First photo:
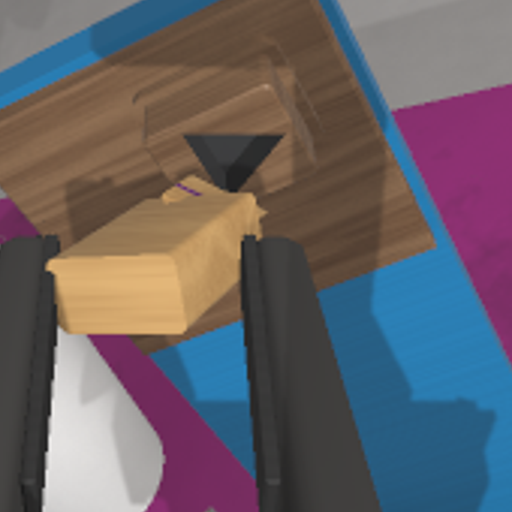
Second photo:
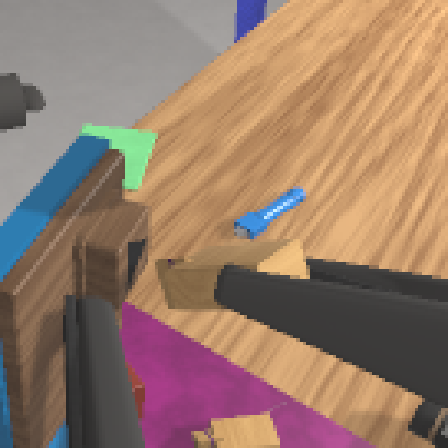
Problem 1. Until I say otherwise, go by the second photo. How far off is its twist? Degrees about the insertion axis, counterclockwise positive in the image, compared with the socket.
-12
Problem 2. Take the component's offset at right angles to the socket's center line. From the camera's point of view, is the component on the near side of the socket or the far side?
The near side.
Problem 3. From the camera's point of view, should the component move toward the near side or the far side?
Toward the far side.
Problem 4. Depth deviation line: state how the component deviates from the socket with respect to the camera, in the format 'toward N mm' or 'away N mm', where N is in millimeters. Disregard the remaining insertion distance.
toward 1 mm
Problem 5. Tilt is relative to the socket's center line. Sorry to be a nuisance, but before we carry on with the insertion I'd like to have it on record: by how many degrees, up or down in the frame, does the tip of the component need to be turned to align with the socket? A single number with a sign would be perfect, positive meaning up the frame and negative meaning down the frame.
+14°
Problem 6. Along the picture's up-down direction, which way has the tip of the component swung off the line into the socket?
Downward
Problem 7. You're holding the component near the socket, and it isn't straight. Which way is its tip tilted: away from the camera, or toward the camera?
away
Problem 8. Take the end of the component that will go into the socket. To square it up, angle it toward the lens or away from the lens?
Toward the lens
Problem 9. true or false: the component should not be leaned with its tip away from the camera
true
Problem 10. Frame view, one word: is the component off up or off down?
down
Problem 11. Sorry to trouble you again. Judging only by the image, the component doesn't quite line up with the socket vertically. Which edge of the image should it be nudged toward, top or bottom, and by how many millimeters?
Top, 3 mm
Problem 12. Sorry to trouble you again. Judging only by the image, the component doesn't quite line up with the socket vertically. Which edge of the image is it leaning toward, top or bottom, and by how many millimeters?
Bottom, 3 mm
